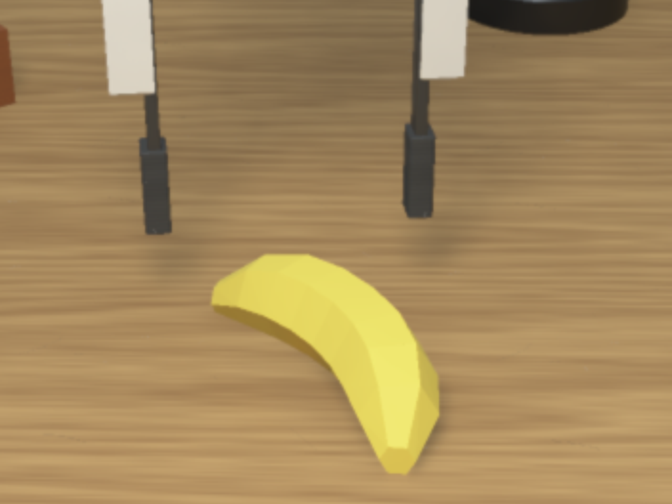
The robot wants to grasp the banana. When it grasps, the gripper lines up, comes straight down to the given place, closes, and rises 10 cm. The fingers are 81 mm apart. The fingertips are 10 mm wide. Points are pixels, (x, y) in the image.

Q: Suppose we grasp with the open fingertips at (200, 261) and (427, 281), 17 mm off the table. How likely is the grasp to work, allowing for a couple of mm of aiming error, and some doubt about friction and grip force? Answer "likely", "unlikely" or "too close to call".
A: unlikely
